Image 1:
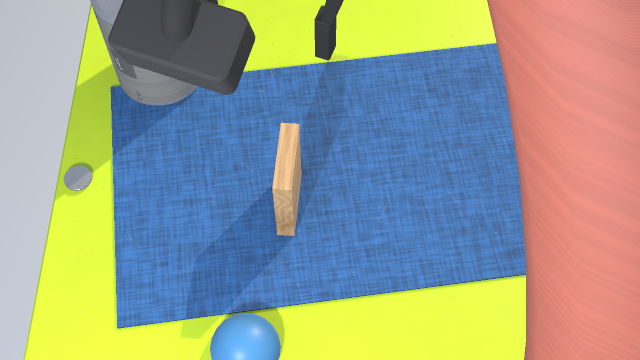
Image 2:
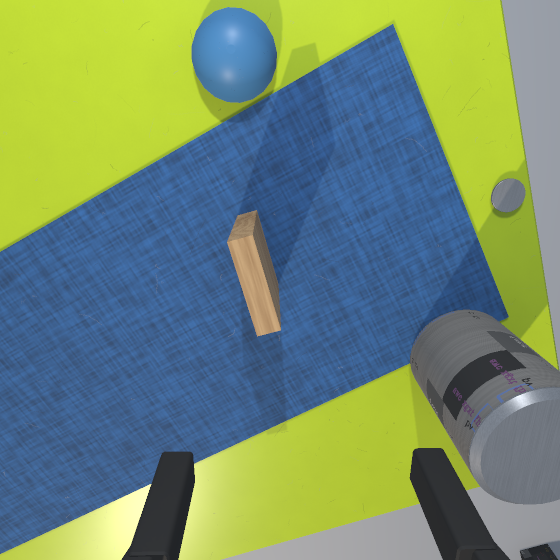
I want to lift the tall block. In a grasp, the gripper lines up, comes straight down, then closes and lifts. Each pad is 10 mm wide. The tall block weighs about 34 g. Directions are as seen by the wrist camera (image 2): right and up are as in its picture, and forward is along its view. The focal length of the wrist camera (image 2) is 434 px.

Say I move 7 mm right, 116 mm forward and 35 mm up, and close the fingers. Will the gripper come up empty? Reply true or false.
true

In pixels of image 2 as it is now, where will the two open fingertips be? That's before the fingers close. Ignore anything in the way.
[245, 320] and [362, 320]

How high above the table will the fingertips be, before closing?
59 mm

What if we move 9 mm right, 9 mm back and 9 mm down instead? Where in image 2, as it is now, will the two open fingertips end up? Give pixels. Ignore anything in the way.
[218, 510] and [449, 506]

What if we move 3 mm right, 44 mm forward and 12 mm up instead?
[222, 391] and [385, 390]
